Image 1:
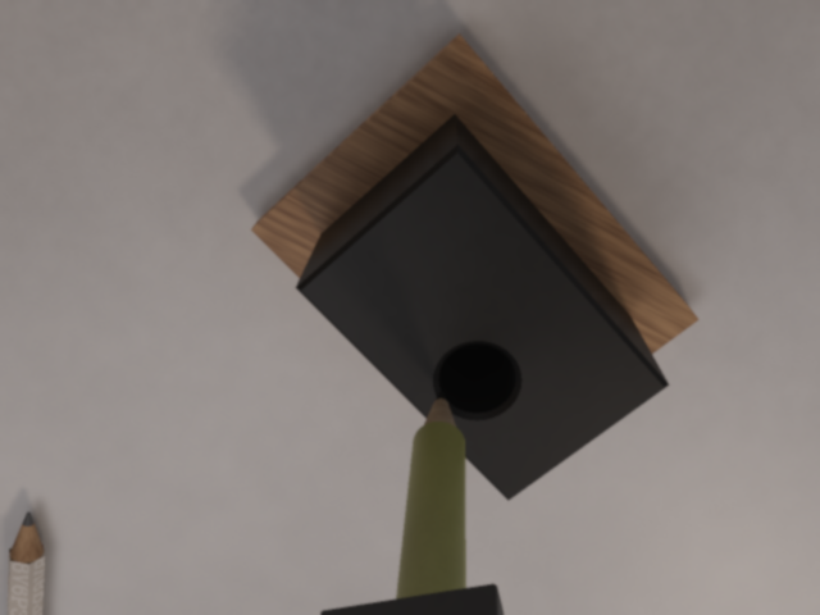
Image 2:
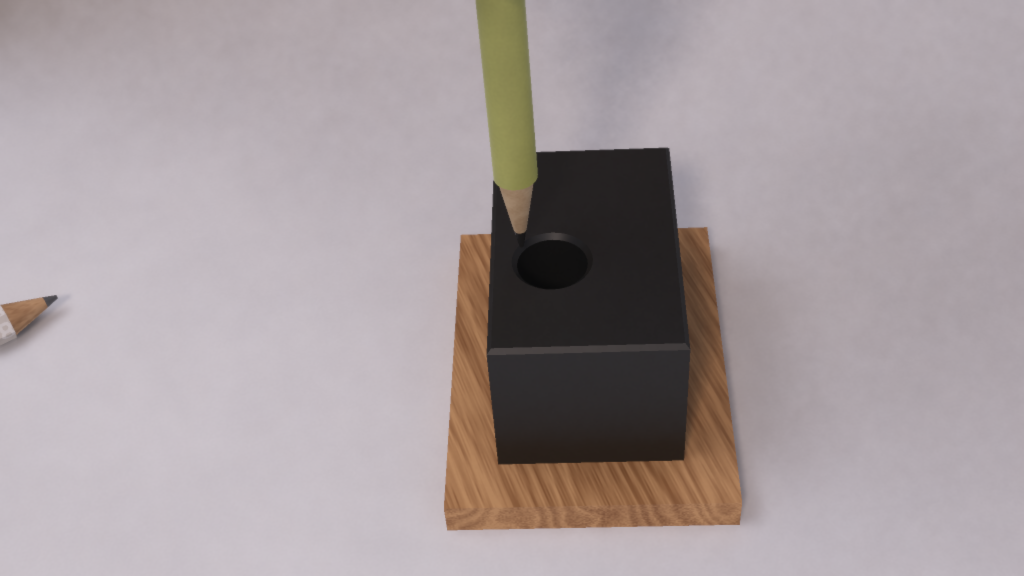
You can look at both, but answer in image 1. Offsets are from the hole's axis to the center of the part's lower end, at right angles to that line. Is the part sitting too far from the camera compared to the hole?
Yes
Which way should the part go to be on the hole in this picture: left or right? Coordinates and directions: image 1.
right
